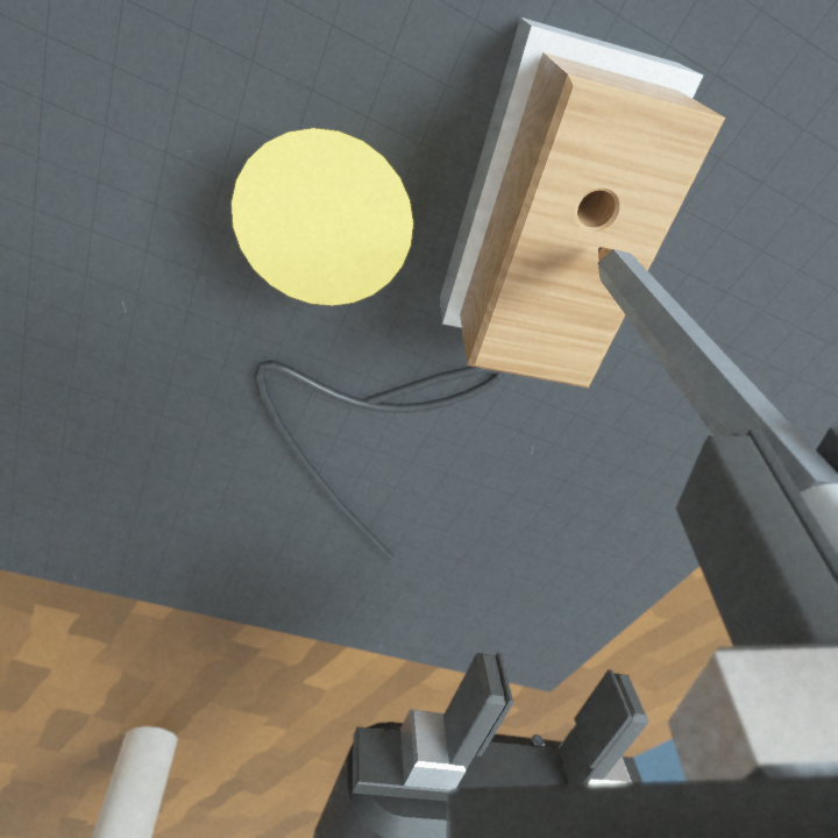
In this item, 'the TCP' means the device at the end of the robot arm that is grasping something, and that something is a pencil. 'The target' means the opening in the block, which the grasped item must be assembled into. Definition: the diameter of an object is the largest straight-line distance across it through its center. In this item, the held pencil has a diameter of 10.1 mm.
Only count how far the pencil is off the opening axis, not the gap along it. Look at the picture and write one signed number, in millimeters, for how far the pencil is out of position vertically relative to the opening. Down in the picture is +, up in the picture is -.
+9.7 mm
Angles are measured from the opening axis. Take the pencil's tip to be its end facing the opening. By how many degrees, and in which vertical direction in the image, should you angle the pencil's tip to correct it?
5° up
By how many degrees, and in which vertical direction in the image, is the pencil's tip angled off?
5° down
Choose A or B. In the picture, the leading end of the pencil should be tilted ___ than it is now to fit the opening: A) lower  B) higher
B
